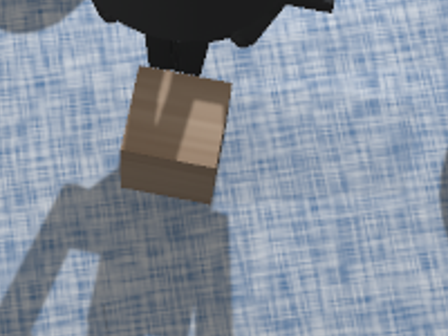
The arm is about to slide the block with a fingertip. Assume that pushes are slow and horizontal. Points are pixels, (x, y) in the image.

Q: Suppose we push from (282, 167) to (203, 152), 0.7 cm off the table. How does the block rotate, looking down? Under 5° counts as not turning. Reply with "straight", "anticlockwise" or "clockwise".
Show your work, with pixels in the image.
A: In the image, it goes mostly left.
The center of mass is at (175, 136). Projected to the push's height, it's at (174, 147).
The push's line passes through the center of mass.
Pushing left, through the center of mass, slides it with almost no turn.
Answer: straight
